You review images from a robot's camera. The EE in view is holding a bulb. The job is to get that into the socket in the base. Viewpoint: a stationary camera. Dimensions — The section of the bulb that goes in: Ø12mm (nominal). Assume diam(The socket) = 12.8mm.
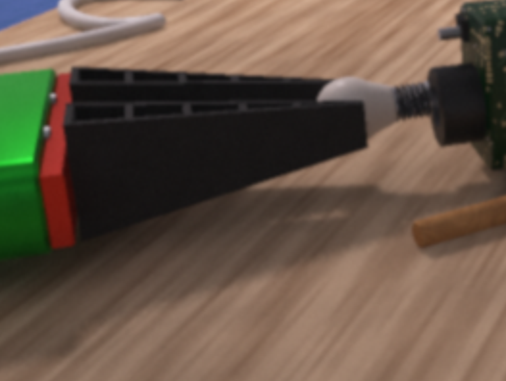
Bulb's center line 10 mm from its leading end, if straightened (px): (398, 102)
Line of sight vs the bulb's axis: 80°
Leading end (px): (429, 98)
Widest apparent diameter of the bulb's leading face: 36 px
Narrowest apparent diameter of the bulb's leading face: 6 px
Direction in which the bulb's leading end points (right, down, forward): [0.95, -0.16, 0.27]
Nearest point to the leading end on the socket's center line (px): (434, 107)

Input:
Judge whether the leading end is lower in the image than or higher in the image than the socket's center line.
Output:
Higher

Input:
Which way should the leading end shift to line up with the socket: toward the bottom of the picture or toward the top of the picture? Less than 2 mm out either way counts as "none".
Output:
Down
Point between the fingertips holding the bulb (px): (359, 113)
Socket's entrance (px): (435, 107)
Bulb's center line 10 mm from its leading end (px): (398, 103)
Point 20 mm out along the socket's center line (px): (371, 115)

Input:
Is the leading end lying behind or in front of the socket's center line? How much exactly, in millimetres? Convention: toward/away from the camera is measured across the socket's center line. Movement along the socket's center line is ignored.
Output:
Unclear from this view: probably between 3.0 mm in front and 11.0 mm behind. A closer look or another angle would help.
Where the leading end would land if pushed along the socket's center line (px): (430, 98)
